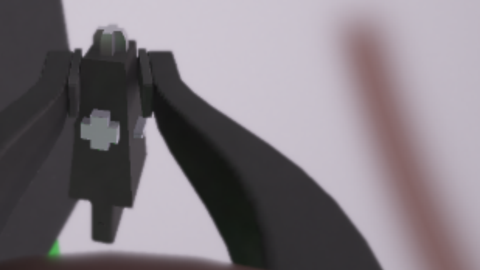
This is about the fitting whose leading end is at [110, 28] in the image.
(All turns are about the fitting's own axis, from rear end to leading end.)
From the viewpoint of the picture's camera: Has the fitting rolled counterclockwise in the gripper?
no

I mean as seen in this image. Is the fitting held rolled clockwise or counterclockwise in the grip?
clockwise
